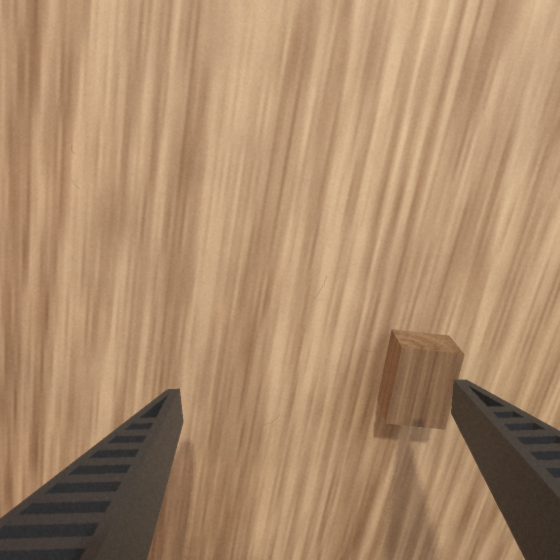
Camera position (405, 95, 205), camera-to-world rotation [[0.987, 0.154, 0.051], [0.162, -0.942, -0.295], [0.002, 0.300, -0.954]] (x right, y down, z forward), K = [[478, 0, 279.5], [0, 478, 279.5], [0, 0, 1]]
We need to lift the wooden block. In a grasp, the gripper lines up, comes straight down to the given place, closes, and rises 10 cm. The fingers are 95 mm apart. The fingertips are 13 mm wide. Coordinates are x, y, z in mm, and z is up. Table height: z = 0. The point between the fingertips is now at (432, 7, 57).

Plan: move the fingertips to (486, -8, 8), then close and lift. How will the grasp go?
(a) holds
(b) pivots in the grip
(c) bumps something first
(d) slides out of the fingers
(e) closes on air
a

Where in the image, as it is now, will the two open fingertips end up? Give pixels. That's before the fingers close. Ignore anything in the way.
(314, 390) and (519, 383)

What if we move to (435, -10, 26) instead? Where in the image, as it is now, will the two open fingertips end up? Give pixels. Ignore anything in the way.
(199, 399) and (422, 392)

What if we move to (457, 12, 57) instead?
(251, 403) and (522, 394)

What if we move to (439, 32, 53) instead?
(210, 339) and (486, 329)
